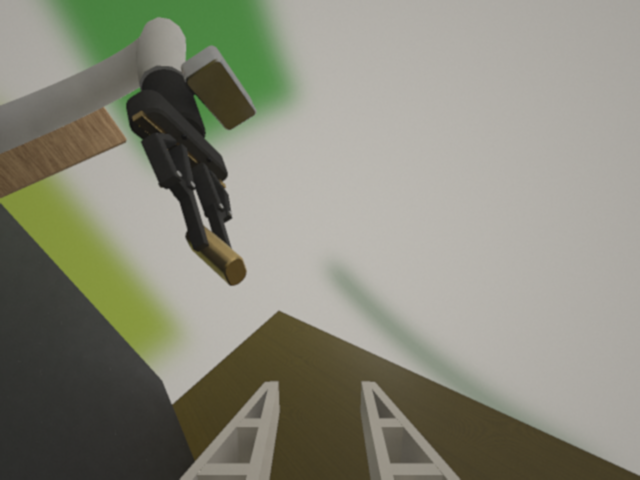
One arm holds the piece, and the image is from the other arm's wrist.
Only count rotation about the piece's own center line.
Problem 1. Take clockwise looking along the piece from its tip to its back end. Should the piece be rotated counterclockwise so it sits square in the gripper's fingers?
yes

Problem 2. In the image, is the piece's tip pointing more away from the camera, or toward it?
toward

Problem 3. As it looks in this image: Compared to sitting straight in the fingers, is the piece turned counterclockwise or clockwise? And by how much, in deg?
clockwise, 25°

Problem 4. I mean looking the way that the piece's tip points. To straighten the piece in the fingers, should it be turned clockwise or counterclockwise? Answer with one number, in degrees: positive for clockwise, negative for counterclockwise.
25

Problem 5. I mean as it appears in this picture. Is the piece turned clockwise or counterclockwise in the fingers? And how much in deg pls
clockwise, 25°
